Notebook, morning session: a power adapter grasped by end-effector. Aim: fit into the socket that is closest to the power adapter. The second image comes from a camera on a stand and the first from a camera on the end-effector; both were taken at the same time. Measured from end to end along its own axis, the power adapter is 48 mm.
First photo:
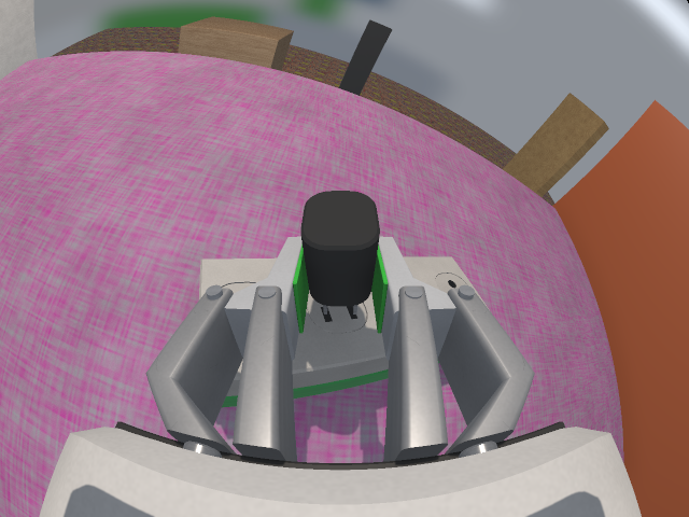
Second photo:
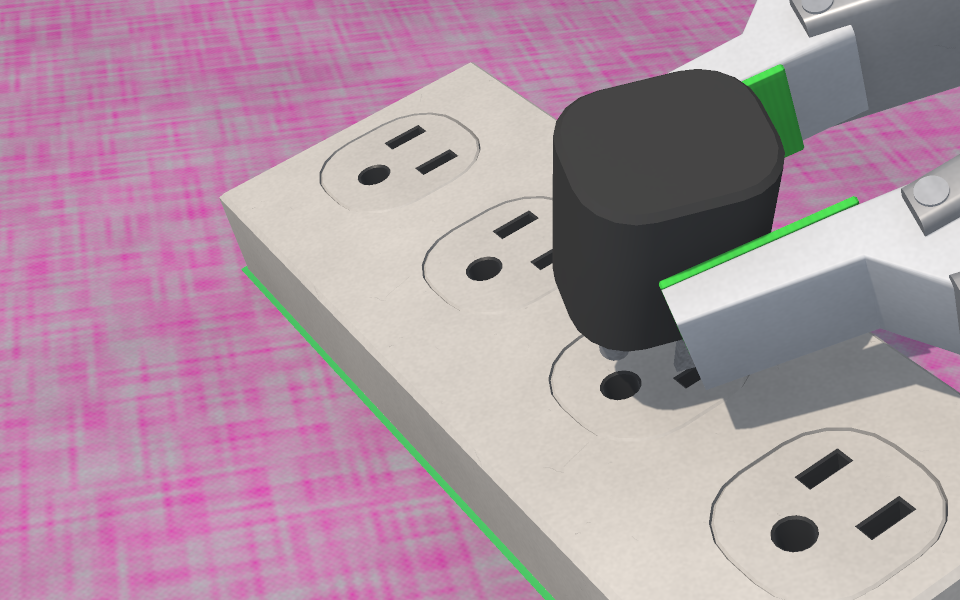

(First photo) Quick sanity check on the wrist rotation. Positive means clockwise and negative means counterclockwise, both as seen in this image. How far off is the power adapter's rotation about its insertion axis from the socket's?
17.6°

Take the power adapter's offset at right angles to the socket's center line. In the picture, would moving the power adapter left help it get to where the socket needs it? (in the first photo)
Yes

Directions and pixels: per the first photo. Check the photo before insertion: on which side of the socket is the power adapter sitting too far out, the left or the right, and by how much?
The right, 0.8 mm

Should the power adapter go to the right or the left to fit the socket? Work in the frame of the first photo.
It should go to the left.

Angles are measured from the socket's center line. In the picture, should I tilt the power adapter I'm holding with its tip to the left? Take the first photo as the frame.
Yes

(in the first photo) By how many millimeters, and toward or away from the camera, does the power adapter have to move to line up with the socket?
0.6 mm away from the camera.

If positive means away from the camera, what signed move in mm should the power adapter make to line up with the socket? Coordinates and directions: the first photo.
+0.6 mm

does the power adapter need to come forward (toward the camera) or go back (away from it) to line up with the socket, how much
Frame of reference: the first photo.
back, 0.6 mm

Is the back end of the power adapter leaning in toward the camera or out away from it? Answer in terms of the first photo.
toward

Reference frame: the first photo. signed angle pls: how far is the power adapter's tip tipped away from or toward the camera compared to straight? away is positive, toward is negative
+11.8°
